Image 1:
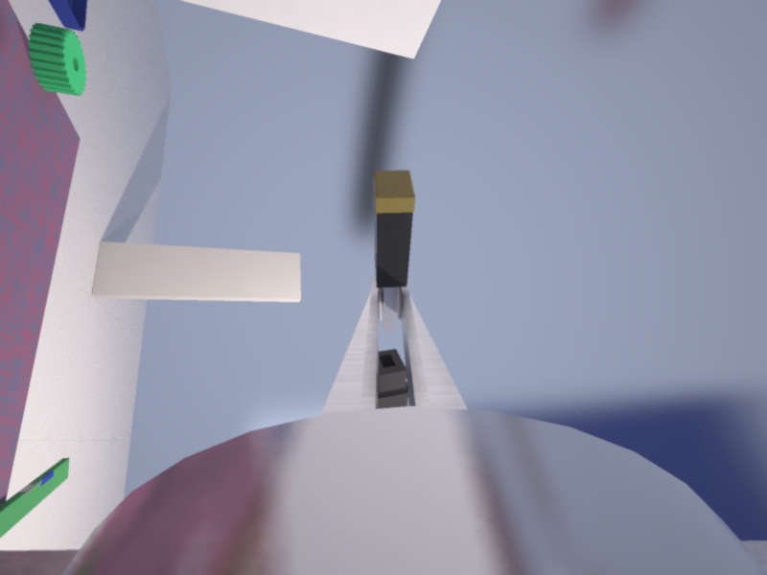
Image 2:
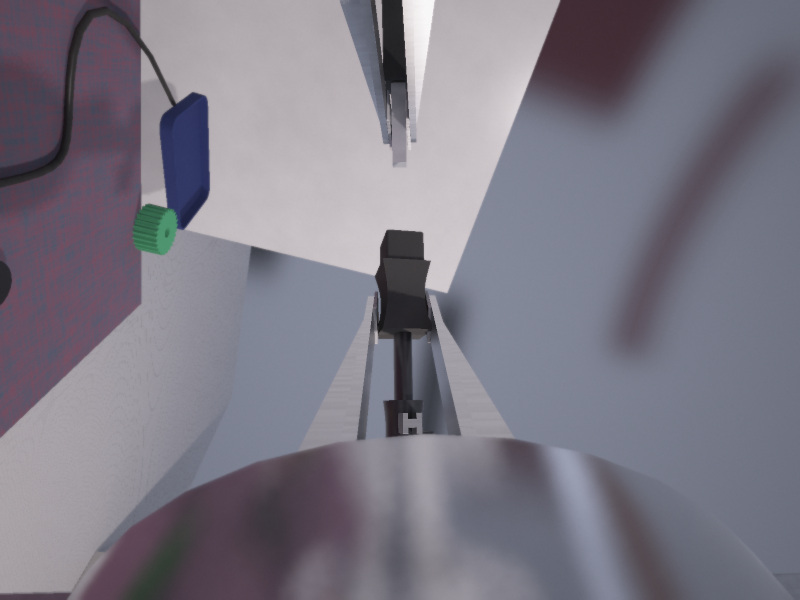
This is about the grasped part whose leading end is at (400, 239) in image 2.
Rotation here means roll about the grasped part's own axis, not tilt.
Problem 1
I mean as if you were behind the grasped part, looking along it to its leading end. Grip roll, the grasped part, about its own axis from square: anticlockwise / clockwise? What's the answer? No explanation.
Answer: clockwise
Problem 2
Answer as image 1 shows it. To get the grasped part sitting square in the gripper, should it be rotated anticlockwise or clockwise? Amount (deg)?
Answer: 11 degrees clockwise
